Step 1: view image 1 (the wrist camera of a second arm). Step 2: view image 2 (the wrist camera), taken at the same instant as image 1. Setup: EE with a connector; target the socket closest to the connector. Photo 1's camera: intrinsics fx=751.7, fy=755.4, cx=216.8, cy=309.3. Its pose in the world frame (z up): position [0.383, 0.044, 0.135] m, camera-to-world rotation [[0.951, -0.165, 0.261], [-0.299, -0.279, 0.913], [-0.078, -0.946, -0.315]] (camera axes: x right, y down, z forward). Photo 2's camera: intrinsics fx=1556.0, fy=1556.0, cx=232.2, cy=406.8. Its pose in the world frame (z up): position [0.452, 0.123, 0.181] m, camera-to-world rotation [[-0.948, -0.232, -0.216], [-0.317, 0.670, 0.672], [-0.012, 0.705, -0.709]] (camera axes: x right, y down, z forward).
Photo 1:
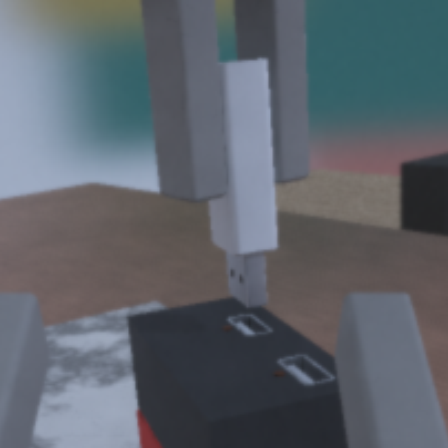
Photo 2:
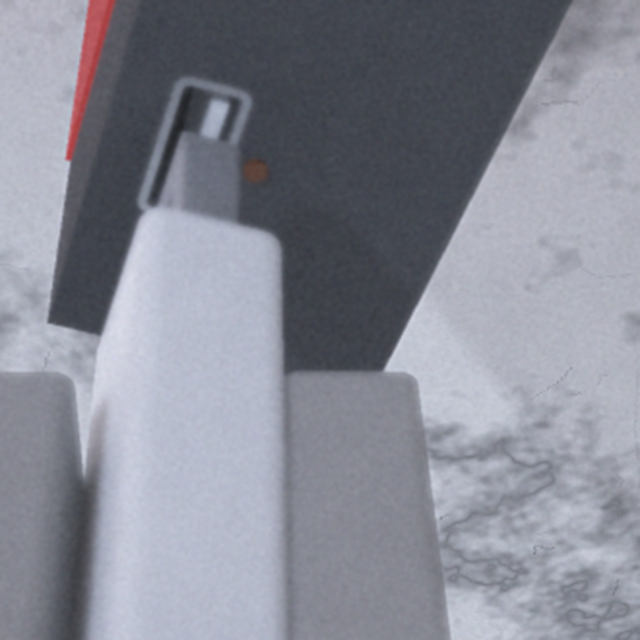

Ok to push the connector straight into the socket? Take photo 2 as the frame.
Yes. It's lined up and straight, so push it straight in.

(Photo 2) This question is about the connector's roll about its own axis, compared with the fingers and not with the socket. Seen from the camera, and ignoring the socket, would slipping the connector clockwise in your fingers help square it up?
No

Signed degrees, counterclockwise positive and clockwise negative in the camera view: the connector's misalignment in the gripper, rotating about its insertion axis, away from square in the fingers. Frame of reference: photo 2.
-17°

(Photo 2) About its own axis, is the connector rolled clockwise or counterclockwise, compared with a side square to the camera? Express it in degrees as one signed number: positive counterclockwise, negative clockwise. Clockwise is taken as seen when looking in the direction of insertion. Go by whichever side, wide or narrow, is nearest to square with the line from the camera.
-13

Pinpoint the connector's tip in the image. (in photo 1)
[247, 299]

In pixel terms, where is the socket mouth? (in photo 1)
[249, 324]

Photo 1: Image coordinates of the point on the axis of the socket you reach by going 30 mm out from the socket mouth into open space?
[240, 190]

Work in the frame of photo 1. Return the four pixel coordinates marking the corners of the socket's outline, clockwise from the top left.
[229, 318], [249, 315], [270, 331], [249, 335]

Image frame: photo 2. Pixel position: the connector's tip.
[190, 197]

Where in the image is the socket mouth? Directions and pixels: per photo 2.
[193, 153]

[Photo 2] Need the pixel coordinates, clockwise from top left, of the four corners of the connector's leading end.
[183, 128], [240, 143], [197, 261], [143, 248]

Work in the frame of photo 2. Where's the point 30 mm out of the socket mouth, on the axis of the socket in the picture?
[179, 418]

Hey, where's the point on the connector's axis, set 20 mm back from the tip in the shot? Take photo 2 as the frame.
[182, 375]

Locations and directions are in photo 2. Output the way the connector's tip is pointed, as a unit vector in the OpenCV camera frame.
[0.01, -0.71, 0.71]

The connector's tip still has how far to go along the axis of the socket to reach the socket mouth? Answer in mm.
6.0 mm

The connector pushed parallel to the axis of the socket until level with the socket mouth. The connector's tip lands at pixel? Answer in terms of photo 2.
[192, 152]

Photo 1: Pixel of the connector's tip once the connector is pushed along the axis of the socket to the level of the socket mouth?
[249, 325]
